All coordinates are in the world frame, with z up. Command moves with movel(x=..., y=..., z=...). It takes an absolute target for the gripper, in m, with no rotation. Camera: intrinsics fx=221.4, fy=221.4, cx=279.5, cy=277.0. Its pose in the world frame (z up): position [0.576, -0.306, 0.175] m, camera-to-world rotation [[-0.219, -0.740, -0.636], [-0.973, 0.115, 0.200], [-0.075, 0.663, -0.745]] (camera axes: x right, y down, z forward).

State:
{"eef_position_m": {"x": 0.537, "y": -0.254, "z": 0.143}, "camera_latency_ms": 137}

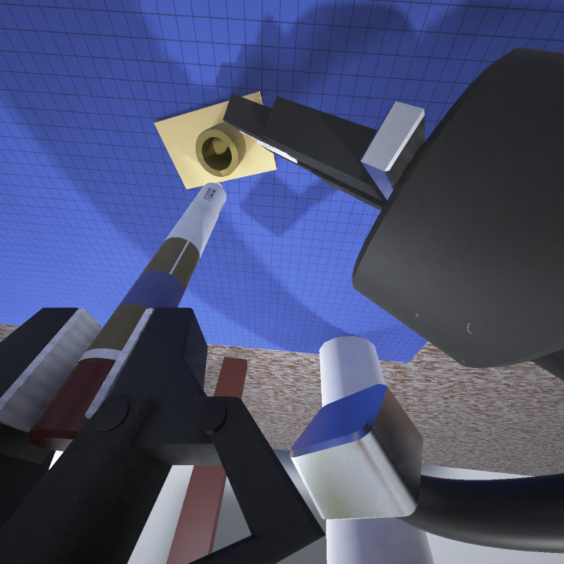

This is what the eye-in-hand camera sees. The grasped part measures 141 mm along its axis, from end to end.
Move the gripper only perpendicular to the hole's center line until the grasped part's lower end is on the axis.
movel(x=0.554, y=-0.259, z=0.143)
